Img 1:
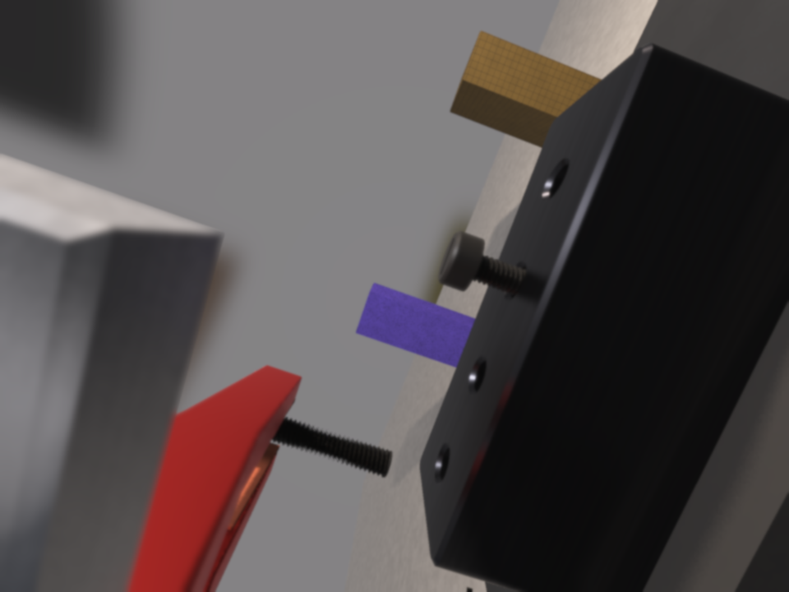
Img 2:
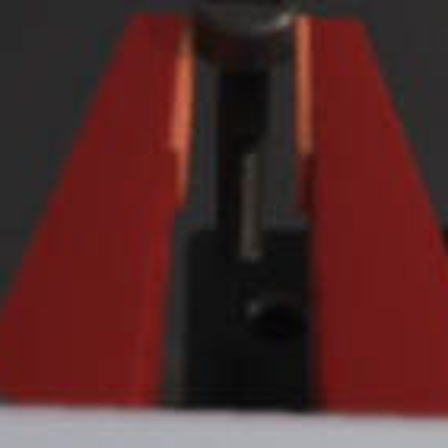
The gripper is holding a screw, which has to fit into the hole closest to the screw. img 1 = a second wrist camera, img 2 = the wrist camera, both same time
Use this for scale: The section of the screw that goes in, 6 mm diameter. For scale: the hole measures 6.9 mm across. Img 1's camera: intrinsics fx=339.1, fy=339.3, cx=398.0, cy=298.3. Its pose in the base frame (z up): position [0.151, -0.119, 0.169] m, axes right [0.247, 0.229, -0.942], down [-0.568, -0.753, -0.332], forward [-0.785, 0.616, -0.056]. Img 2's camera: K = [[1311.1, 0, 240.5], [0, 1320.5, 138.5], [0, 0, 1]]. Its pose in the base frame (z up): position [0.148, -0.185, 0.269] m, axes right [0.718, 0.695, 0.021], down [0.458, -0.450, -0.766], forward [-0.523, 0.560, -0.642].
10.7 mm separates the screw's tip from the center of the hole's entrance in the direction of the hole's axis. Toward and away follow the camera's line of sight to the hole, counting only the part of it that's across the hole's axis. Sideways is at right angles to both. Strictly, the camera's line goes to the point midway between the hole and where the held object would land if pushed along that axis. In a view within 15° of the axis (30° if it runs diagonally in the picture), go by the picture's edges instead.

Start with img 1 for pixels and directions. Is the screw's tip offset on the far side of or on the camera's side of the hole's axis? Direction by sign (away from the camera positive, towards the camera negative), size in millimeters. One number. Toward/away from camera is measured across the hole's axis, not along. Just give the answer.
4

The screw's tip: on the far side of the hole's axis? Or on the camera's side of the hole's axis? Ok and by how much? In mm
4 mm to the far side

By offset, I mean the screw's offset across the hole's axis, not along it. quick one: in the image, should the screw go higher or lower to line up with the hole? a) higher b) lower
a

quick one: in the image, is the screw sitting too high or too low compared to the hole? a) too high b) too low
b

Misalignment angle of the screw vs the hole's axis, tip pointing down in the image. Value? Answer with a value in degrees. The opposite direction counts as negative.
0.0

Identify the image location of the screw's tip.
[388, 464]

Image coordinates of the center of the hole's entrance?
[442, 462]

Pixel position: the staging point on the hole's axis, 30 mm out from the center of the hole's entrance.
[312, 420]

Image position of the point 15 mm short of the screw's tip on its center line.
[325, 443]

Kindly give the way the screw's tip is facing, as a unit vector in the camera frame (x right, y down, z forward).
[0.94, 0.33, 0.06]

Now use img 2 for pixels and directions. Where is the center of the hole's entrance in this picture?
[279, 318]

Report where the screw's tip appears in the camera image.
[238, 248]

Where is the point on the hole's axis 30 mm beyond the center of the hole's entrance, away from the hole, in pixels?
[289, 137]

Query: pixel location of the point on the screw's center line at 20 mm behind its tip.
[242, 122]

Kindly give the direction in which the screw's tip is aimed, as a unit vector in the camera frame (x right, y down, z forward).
[-0.02, 0.77, 0.64]

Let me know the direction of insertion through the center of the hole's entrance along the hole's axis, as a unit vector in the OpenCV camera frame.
[-0.02, 0.77, 0.64]

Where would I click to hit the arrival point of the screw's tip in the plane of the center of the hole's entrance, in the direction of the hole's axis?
[236, 307]

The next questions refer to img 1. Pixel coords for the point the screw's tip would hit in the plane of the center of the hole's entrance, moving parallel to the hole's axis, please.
[432, 478]
